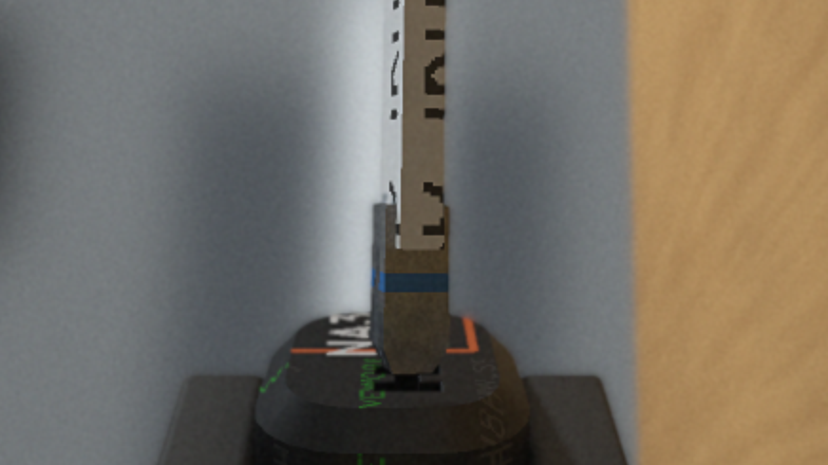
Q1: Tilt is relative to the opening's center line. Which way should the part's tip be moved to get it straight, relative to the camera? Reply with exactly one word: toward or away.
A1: away
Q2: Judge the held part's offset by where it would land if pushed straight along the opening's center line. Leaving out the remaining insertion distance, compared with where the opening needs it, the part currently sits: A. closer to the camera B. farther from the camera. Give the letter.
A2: A
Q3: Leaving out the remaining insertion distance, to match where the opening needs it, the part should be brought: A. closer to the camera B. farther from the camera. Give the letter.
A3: B
